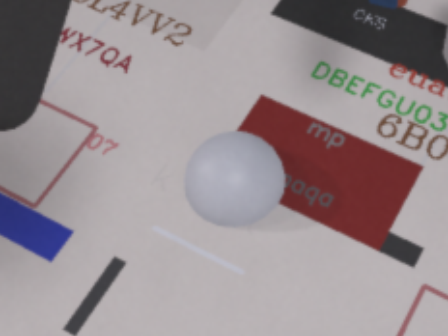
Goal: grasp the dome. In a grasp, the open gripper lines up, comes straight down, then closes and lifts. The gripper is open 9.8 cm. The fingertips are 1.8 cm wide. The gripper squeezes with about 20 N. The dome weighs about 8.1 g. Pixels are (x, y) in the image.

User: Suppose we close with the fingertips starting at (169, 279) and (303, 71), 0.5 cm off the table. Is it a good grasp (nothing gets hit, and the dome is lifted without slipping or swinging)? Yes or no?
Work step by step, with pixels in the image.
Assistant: Way in: clear.
The fingers overlap it by 1.4 cm from their tips.
Width at the pads: 3.5 cm
Once gripped, the pads press on it about 20° from head-on.
Weight: about 8.1 g
Center of mass: (233, 172), 0.1 cm horizontally from the middle of where it's gripped
The pads can hold that.
Answer: Yes
